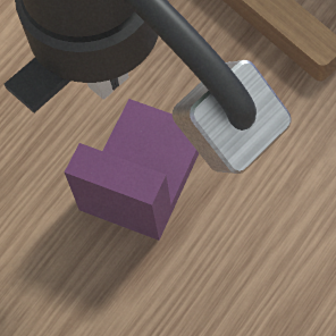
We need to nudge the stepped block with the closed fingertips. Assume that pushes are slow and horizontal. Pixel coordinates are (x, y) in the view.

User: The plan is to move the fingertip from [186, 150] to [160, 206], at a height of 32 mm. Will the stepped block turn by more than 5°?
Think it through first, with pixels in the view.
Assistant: In the view, it goes mostly down.
The center of mass is at [132, 178]. Projected to the push's height, it's at [130, 171].
The push's line passes right of the center of mass.
Pushing down, right of the center of mass, turns it clockwise.
Answer: Yes.
